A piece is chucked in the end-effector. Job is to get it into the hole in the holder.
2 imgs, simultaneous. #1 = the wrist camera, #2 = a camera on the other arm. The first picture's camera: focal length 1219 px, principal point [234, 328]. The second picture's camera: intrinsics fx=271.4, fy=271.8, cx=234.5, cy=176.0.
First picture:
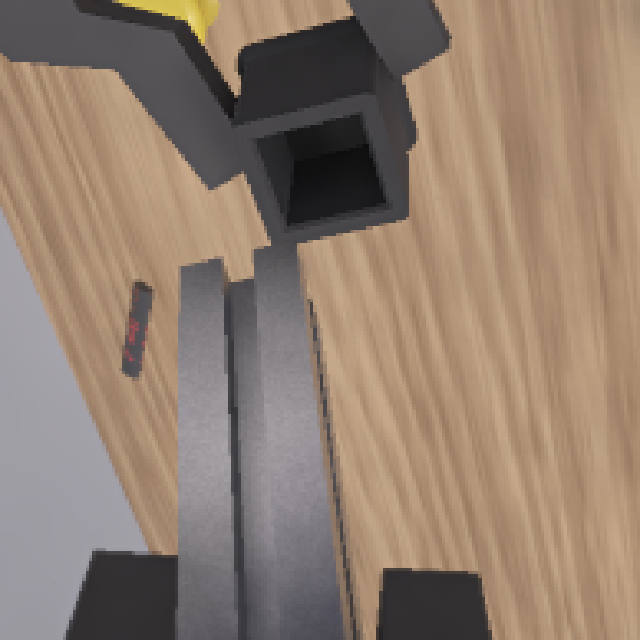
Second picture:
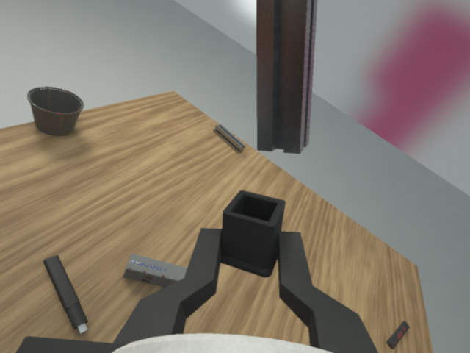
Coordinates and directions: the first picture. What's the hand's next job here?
Swing the piece's tail end 8 degrees to the left, pivoting on its tip. Turn it 4 degrees anticlockwise, as seen from its tail end. Move the piece 7.4 mm to the right and 3.4 mm toward the viewer. Then slide it straight in.

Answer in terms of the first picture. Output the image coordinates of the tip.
[251, 298]

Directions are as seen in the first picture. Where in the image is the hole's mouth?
[321, 174]

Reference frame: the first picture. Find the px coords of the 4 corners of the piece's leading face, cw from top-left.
[179, 266], [295, 239], [321, 329], [211, 354]

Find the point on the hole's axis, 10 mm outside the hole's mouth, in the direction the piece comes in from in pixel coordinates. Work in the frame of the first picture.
[317, 211]

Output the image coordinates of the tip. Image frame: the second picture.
[283, 147]

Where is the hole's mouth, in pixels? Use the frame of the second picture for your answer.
[255, 206]

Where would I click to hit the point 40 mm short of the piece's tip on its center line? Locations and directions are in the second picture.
[287, 22]

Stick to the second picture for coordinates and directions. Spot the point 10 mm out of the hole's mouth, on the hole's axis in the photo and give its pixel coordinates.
[257, 185]

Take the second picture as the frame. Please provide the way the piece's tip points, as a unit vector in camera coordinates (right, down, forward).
[0.03, 0.94, 0.34]

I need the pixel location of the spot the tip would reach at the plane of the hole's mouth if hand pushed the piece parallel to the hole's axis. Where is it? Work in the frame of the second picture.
[274, 210]

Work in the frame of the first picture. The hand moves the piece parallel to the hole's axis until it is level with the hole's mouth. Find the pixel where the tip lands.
[268, 188]

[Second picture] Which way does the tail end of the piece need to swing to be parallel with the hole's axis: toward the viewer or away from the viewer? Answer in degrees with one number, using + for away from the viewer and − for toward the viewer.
-5

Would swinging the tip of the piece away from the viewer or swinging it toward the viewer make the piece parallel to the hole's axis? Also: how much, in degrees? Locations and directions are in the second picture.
away, 5 degrees
